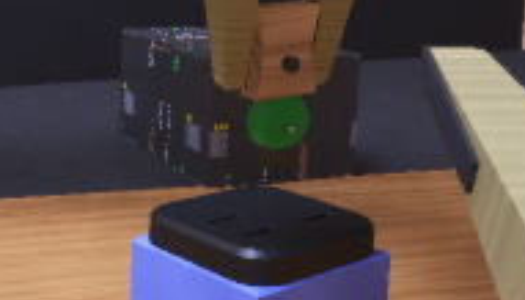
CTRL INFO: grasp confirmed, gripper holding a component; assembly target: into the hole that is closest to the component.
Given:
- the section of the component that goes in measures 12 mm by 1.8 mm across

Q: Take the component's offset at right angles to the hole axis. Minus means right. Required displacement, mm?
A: 4.0 mm
